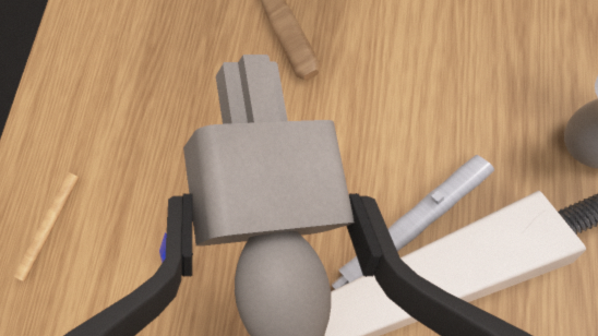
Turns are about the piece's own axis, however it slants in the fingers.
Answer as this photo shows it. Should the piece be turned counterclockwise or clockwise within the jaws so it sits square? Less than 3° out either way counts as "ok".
counterclockwise
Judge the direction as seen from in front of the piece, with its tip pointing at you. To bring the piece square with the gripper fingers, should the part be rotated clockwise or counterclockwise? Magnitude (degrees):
13° clockwise
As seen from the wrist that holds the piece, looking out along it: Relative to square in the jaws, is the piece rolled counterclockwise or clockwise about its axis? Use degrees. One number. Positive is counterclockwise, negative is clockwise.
-13
